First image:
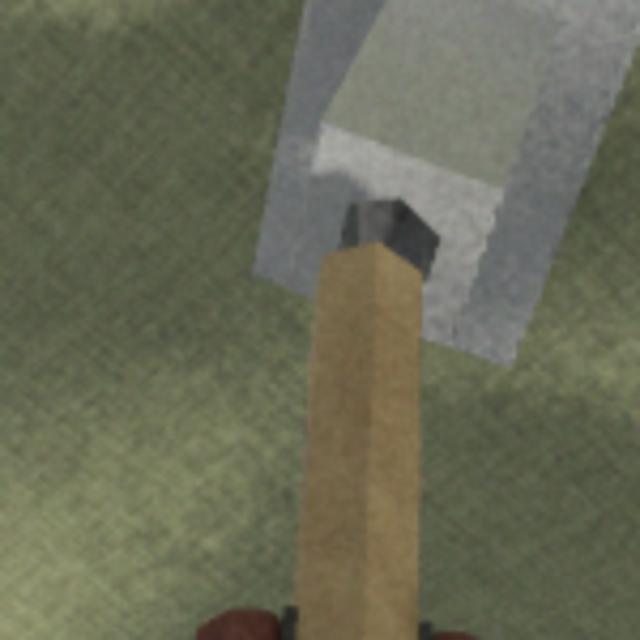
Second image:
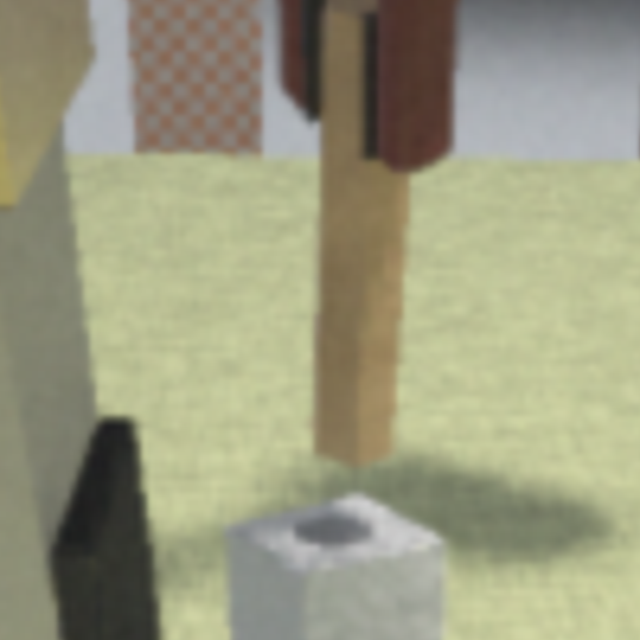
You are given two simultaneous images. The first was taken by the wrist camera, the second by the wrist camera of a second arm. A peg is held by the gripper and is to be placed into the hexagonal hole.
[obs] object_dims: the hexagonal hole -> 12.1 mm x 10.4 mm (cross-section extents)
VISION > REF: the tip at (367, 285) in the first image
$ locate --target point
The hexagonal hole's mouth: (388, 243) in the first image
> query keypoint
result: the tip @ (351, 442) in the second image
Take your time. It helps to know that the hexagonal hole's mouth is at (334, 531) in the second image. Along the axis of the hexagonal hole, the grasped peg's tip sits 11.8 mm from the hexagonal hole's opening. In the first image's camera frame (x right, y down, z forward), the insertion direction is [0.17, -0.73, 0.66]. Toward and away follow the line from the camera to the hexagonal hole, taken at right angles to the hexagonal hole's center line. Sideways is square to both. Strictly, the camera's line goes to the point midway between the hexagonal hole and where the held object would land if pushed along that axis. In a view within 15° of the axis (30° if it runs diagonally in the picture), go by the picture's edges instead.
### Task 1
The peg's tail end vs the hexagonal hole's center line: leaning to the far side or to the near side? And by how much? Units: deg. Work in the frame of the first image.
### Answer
4° to the far side
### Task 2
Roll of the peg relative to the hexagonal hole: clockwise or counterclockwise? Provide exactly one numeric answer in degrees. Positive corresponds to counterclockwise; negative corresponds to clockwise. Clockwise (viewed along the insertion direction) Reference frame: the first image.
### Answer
2
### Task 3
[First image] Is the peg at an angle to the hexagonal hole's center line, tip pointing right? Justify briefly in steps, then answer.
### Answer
Tip at (367, 285)
30 mm back along its center line: (357, 520)
If it were straight, that would be at (285, 477)
The difference has a component of 84.4 px right
At about 11.45 px/mm, that's 84.4 / 11.45 = 7.4 mm
Its tail end leans asin(7.4 / 30) = 14° that way, so its tip points left
Answer: no
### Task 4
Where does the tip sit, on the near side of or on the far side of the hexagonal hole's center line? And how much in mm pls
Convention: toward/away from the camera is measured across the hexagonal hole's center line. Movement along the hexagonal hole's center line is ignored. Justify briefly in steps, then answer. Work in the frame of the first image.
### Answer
The first image: tip at (367, 285), hexagonal hole at (388, 243)
The second image: tip at (351, 442), hexagonal hole at (334, 531)
Let g be the gap along the axis, d the offset away from the first image's camera, and s the offset to the right in the first image
s ≈ -0.3 mm
In the first image it looks 4.6 mm out along the axis: 0.57 g + 0.82 d = 4.6
In the second image it looks 11.5 mm out along the axis: 0.93 g - 0.16 d - 0.33 s = 11.5
Solving: g = 11.8 mm, d = -2.6 mm
Answer: 2.6 mm to the near side
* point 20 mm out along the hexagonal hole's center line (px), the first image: (342, 352)
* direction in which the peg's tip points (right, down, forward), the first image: [-0.03, -0.84, 0.54]
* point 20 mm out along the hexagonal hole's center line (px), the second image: (333, 384)
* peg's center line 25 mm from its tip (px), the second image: (360, 268)
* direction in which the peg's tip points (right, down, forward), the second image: [-0.10, 0.77, 0.63]
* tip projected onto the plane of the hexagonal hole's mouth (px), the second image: (352, 527)
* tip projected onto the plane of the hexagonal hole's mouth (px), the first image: (394, 223)
